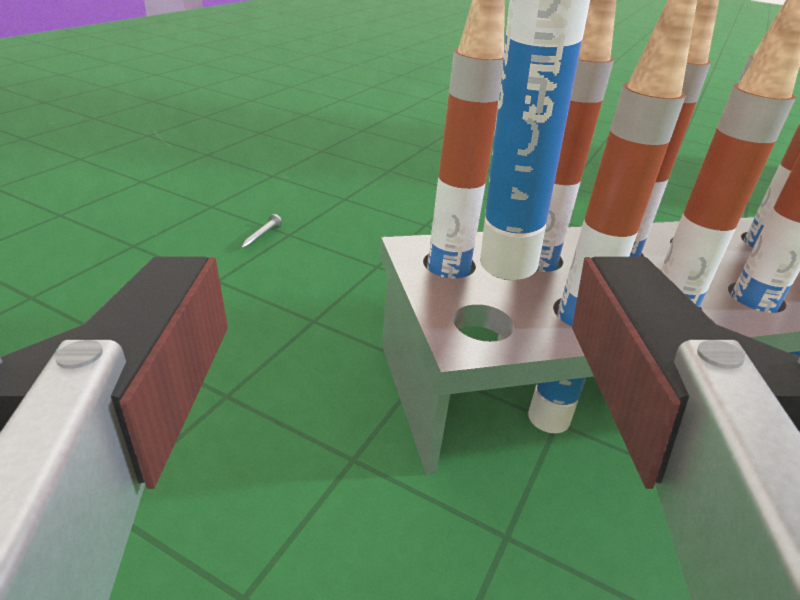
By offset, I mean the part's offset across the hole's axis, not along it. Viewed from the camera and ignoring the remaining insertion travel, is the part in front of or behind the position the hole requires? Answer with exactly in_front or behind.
in_front
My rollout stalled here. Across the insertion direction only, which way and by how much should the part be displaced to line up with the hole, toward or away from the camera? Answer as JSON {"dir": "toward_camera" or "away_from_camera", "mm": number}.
{"dir": "away_from_camera", "mm": 8.6}
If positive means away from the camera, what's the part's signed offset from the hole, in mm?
-8.6 mm
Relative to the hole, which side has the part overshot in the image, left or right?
Right
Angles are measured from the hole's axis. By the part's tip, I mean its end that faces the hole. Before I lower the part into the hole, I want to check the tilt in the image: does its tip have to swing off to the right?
No
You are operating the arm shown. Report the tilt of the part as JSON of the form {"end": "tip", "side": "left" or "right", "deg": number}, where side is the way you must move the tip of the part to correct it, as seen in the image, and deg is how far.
{"end": "tip", "side": "left", "deg": 3}
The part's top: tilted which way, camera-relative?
Toward the camera.
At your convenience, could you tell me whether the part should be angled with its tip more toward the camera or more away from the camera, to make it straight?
Toward
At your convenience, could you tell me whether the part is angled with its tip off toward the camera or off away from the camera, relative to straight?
Away
